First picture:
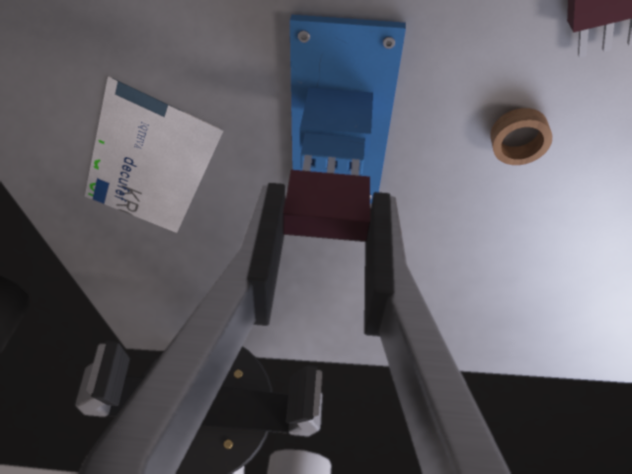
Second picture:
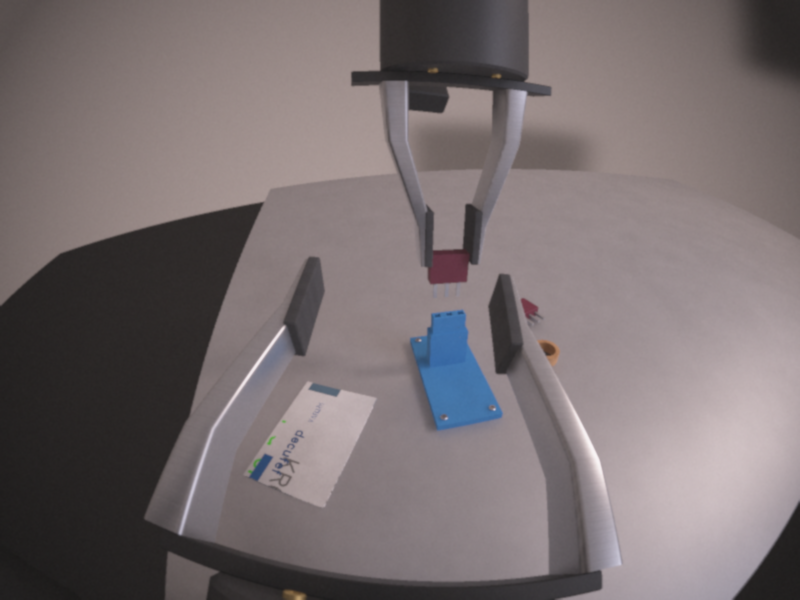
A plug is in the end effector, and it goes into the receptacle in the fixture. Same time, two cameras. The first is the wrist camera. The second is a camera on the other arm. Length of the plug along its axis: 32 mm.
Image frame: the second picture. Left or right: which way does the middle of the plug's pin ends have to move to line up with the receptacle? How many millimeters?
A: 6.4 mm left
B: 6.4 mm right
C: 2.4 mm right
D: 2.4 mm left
C
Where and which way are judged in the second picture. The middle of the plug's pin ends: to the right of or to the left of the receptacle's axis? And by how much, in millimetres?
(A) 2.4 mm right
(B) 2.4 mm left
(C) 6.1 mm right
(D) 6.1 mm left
B
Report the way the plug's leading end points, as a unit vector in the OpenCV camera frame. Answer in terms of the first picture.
[0.08, -0.73, 0.68]
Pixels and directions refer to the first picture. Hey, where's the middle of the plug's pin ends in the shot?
(331, 160)
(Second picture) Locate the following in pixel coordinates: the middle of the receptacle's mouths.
(448, 313)
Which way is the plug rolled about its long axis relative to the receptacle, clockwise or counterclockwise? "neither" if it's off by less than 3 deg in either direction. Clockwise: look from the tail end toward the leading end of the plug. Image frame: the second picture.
neither
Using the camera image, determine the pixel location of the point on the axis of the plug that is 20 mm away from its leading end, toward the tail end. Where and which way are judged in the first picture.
(328, 200)
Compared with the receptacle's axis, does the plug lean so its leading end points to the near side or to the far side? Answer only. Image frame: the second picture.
Near side
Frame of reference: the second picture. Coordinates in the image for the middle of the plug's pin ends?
(446, 296)
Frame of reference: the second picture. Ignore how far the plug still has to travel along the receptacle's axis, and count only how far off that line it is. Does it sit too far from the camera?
Yes.
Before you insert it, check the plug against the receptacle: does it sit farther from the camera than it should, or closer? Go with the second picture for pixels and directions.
Farther
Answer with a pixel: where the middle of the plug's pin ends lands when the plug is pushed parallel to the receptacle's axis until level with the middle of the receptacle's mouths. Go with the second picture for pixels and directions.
(445, 306)
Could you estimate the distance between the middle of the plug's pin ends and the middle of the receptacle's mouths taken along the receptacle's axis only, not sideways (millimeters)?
8.4 mm
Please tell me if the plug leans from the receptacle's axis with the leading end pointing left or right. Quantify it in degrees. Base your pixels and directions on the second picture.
Left, 1 deg
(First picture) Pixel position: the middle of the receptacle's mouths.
(331, 164)
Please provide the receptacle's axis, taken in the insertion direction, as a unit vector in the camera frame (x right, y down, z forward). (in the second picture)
[0.03, 0.85, 0.52]
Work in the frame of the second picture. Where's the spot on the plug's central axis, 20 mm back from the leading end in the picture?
(447, 269)
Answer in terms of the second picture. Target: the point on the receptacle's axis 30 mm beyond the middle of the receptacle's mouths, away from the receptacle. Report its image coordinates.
(450, 273)
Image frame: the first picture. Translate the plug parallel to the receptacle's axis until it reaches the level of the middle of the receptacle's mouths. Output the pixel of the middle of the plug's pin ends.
(333, 144)
